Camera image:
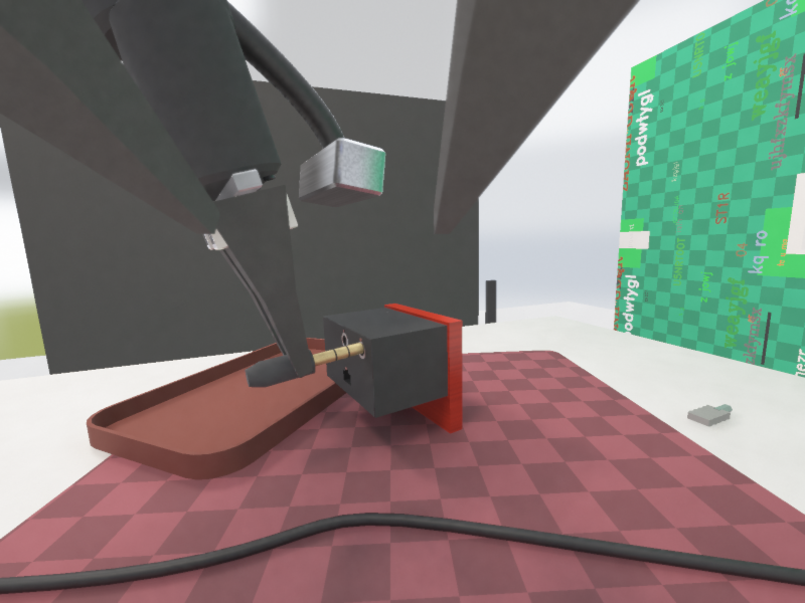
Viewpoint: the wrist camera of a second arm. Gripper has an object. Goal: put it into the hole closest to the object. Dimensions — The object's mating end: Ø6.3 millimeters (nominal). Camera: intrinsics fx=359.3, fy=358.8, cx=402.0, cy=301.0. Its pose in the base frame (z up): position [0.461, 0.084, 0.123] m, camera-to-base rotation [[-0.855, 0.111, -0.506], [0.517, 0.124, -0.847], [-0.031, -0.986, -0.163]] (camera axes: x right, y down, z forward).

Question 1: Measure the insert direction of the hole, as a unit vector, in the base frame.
[-1.00, 0.00, 0.00]
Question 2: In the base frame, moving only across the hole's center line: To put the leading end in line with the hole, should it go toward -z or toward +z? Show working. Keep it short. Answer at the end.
Move toward the bottom of the picture ≈ 1.4 mm, along [0.00, 0.31, -0.95]
Move away from the viewer ≈ 2.5 mm, along [0.00, -0.95, -0.31]
z: 1.4 × -0.95 + 2.5 × -0.31 = -2.1 mm
=> -z
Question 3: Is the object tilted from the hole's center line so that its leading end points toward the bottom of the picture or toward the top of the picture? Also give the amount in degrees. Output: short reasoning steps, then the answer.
Leading end at (362, 347)
50 mm back along its center line: (272, 371)
If it were straight, that would be at (271, 365)
The difference has a component of 6.7 px toward the bottom of the picture
At about 2.0 px/mm, that's 6.7 / 2.0 = 3.4 mm
Its rear end leans asin(3.4 / 50) = 4° that way, so its leading end points toward the top of the picture
=> 4 deg up
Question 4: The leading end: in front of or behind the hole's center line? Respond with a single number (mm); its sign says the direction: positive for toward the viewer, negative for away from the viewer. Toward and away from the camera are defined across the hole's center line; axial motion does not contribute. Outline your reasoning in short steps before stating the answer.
Leading end at (362, 347), hole at (361, 350)
Gap along the axis ≈ 0.3 mm
Pushed straight in, it lands at (362, 347)
Its miss has a component of 1.7 px toward the viewer
Scale that way ≈ 0.68 px/mm
Offset = 1.7 / 0.68 = 2.5 mm
=> 2.5
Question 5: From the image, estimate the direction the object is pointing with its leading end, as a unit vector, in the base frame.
[-1.00, 0.00, 0.07]
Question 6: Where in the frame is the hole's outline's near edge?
(363, 349)
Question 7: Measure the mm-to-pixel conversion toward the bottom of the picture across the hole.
1.7
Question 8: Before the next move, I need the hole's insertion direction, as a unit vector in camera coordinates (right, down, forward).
[0.86, -0.11, 0.51]
